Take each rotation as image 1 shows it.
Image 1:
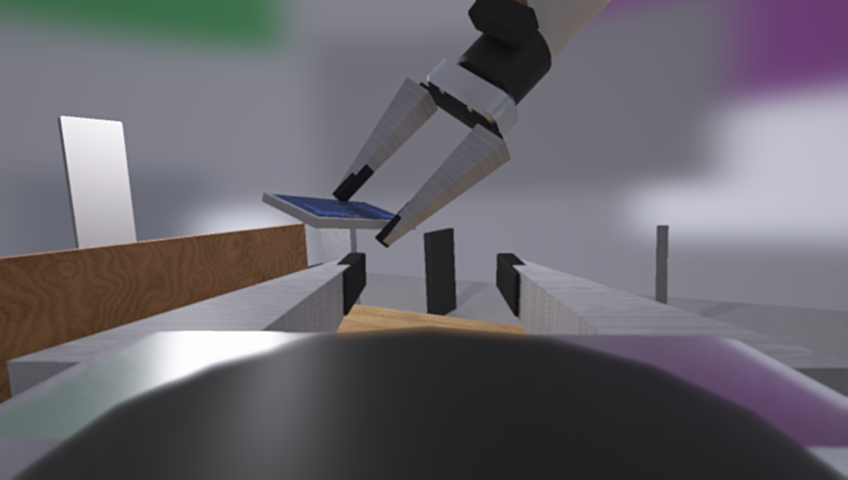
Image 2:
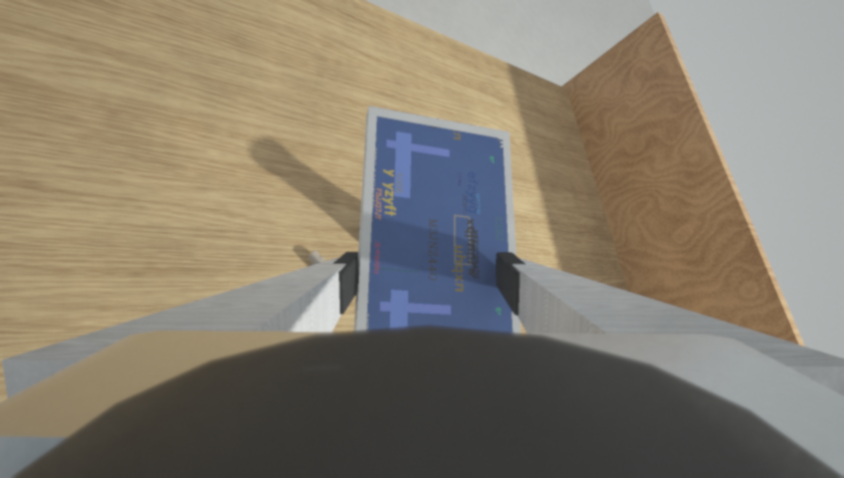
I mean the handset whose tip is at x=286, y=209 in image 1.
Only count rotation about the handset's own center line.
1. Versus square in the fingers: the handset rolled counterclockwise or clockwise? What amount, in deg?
18° counterclockwise
